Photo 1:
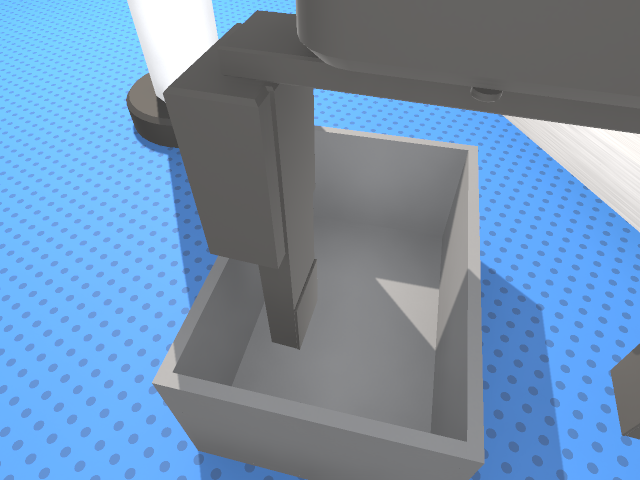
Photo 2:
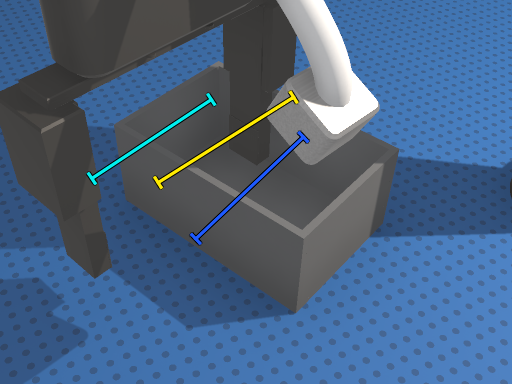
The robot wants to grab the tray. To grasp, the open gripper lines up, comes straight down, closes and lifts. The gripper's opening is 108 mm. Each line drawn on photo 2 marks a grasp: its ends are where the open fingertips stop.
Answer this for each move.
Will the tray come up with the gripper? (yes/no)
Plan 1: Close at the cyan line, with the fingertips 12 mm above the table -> no
